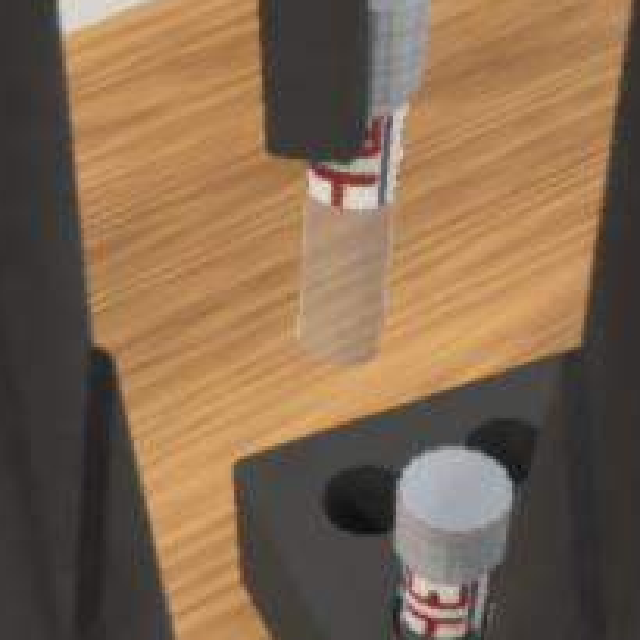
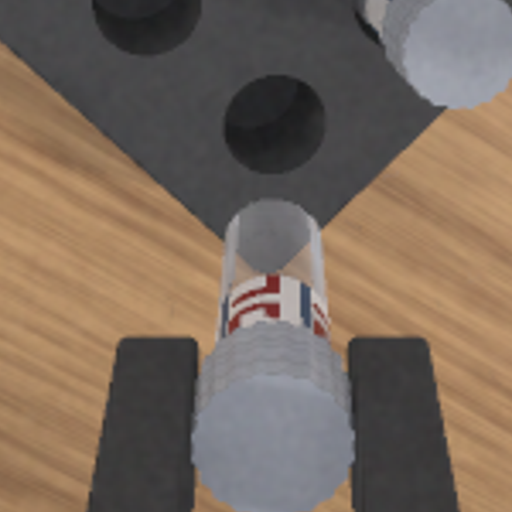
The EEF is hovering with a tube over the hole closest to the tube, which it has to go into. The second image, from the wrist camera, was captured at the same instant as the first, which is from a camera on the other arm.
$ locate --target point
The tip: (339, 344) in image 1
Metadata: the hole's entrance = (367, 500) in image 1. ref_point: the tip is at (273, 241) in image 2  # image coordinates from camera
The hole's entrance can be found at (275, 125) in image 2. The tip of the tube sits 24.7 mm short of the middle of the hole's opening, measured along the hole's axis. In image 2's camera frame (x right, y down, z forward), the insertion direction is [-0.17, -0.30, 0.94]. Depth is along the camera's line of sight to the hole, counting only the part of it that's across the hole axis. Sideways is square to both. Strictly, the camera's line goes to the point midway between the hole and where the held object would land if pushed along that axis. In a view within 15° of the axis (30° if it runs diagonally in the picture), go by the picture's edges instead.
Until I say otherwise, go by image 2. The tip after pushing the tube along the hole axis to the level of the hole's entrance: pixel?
(241, 172)

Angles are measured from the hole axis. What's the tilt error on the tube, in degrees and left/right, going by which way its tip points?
9° right

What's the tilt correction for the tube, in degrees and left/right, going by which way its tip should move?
9° left

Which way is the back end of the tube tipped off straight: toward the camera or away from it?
The back end is tipped toward the camera.

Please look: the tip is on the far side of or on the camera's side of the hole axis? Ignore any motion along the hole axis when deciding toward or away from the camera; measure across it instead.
Far side

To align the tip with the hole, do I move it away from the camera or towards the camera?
Towards

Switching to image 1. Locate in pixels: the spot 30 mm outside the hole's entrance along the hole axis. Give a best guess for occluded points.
(374, 346)

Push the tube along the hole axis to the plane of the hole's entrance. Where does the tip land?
(337, 468)

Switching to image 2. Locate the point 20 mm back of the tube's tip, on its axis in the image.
(273, 314)

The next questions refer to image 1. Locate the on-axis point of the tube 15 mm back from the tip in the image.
(347, 244)

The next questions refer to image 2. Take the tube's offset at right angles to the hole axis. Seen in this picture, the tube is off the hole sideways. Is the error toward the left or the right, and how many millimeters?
Toward the left, 7 mm

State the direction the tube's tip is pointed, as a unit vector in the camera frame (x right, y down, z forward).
[0.00, -0.29, 0.96]

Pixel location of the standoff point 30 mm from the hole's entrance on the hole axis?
(320, 205)
